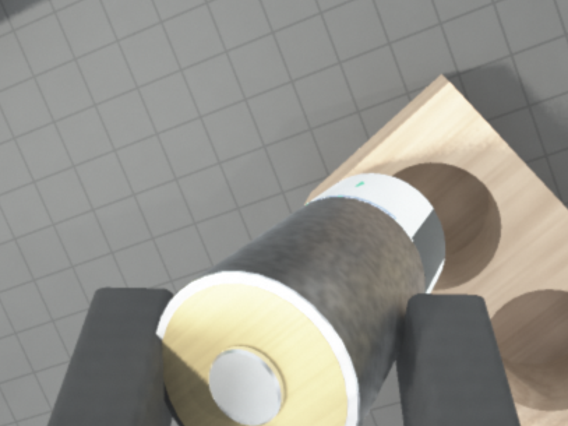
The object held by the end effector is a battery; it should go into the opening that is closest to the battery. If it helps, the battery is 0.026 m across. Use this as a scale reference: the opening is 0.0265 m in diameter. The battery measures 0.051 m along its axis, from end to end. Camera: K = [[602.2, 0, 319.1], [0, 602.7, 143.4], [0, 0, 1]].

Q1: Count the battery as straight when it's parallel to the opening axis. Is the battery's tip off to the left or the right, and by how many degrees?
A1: The right, 14°
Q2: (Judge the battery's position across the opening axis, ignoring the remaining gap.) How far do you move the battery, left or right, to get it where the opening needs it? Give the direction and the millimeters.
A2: 10.8 mm right
